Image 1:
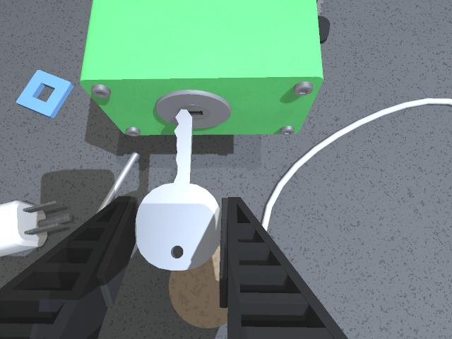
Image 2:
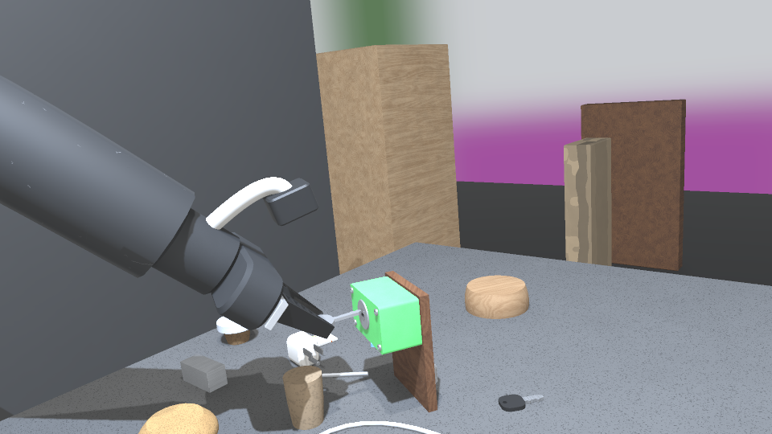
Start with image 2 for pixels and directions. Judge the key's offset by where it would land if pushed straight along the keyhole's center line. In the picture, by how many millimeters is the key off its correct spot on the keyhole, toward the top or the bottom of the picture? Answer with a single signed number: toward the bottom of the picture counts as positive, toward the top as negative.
-3.2 mm
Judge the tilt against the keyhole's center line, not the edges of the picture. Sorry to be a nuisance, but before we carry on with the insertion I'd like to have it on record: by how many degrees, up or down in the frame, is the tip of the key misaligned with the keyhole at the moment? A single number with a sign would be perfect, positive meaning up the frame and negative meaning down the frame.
+3.2°
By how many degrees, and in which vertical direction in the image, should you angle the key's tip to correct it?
3.2° down
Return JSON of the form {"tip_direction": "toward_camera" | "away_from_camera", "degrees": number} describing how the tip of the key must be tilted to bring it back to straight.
{"tip_direction": "away_from_camera", "degrees": 1.7}
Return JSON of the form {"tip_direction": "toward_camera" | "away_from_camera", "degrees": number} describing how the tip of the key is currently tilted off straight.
{"tip_direction": "toward_camera", "degrees": 1.7}
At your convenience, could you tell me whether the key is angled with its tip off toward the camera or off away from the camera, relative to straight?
Toward
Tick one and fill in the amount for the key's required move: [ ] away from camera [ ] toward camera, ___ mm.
Toward camera, 1.9 mm
